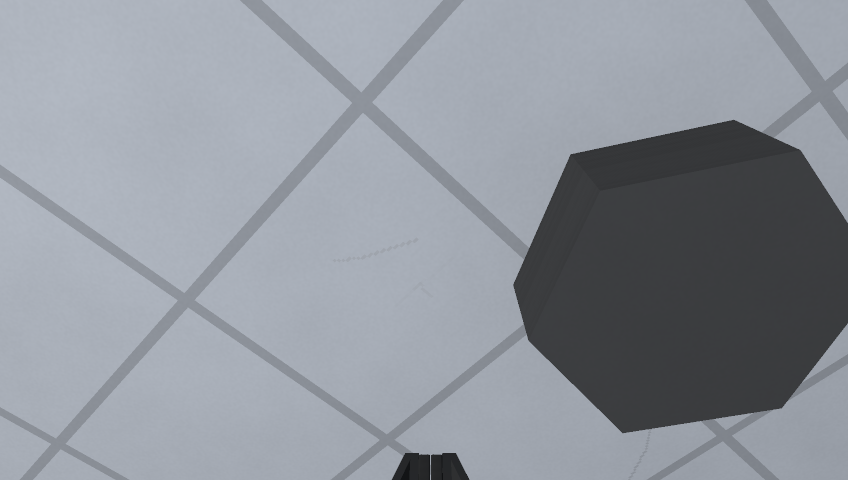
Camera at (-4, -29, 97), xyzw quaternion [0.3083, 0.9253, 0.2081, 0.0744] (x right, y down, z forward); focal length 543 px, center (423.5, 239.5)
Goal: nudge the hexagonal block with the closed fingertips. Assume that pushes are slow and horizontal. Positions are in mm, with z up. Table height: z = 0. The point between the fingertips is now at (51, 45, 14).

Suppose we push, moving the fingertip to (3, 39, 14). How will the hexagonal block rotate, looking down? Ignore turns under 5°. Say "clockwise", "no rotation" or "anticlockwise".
no rotation

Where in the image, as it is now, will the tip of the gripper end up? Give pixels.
(625, 335)

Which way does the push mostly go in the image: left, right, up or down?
right

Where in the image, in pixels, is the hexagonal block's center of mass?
(676, 281)

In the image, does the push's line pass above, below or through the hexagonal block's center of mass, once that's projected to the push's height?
Through it

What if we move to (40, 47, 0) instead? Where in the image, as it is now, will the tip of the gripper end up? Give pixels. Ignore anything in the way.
(477, 401)

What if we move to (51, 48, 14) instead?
(439, 475)
